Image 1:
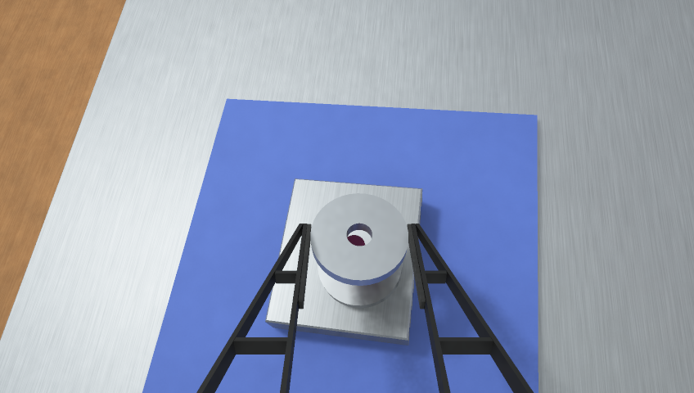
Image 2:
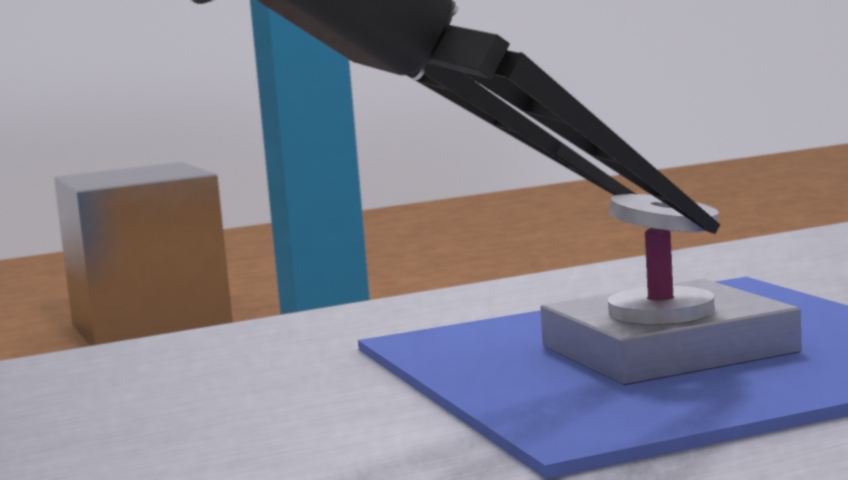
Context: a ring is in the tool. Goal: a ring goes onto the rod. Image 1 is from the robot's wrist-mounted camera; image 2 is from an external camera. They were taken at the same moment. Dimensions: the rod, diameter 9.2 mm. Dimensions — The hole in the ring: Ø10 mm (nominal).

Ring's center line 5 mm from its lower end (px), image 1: (359, 235)
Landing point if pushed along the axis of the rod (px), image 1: (360, 244)
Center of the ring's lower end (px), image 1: (359, 241)
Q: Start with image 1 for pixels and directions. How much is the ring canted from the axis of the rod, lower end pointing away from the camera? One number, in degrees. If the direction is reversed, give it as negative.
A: -5.8
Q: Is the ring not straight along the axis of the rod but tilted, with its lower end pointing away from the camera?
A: No
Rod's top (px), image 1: (353, 244)
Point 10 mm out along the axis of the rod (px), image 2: (656, 201)
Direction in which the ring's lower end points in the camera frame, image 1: [0.00, 0.53, 0.85]
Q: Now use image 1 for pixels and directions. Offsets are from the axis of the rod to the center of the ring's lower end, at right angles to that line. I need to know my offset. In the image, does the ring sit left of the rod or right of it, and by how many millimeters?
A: Right of it, 2.7 mm
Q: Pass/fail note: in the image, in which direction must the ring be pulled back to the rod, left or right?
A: Left
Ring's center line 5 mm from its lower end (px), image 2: (664, 206)
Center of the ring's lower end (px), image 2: (662, 220)
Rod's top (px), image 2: (657, 229)
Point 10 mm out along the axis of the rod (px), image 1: (350, 236)
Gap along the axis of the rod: 3.5 mm
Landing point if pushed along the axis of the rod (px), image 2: (662, 229)
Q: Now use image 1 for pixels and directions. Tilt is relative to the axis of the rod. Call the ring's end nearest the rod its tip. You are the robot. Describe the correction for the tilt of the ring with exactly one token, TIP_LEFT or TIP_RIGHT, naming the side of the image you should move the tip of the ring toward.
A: TIP_RIGHT
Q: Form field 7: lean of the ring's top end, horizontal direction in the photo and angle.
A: Right, 8.8°
